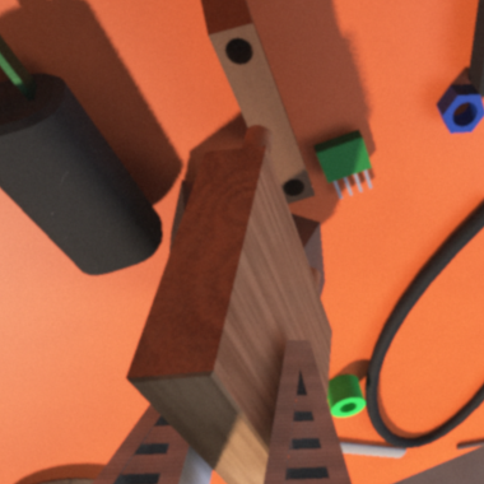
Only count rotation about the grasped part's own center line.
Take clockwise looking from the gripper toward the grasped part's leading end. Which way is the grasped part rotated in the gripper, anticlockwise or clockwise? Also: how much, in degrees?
Anticlockwise, 6°

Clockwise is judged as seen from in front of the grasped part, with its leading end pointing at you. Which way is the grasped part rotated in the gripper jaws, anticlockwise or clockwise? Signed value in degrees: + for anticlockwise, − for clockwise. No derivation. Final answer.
-6

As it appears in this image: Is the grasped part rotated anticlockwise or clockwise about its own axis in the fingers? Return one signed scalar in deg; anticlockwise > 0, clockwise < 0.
6

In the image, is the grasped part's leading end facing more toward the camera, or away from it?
Away

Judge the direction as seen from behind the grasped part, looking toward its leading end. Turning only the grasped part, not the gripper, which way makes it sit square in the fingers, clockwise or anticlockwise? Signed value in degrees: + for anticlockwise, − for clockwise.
-6
